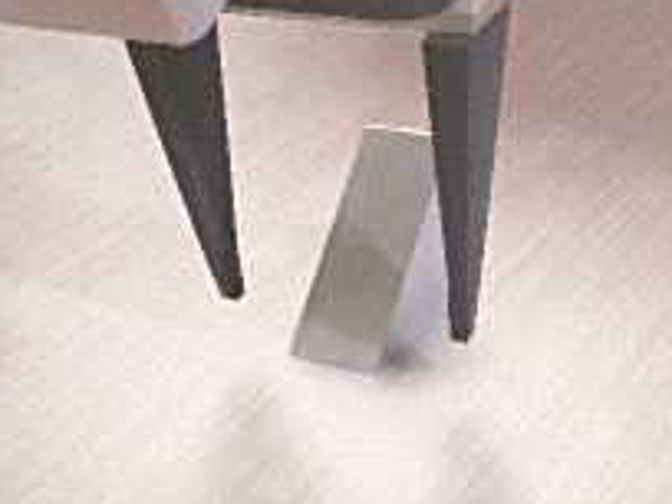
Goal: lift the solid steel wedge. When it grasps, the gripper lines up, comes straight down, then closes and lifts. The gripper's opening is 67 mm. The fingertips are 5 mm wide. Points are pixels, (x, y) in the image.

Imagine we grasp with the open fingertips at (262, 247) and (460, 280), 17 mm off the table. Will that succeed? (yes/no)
yes
